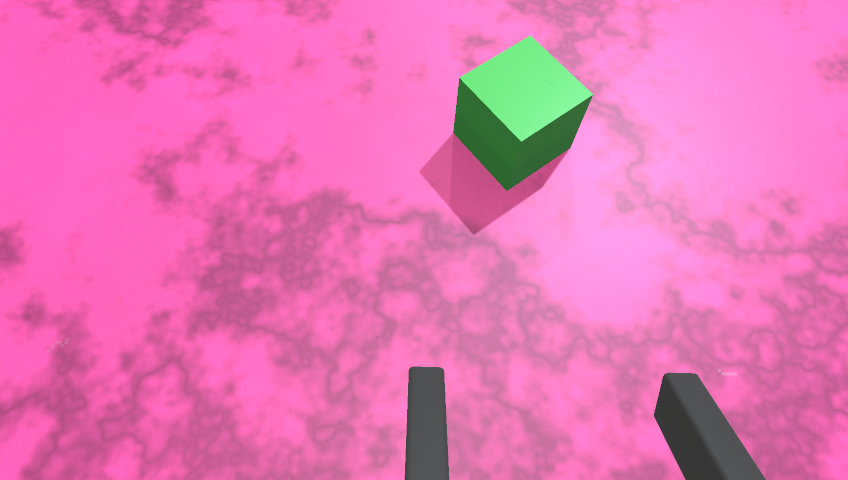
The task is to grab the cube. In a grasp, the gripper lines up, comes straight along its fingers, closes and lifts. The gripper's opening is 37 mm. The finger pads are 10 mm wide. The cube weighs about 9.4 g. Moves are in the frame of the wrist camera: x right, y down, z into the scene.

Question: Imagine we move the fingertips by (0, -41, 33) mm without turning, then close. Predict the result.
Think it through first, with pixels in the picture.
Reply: Open fingertips: (440, 171) and (604, 176)
Their height above the table: 15 mm
Way in: clear.
Between the pads: nothing. They close 2 mm to the side of it.
Answer: The fingers miss it, and close on air.
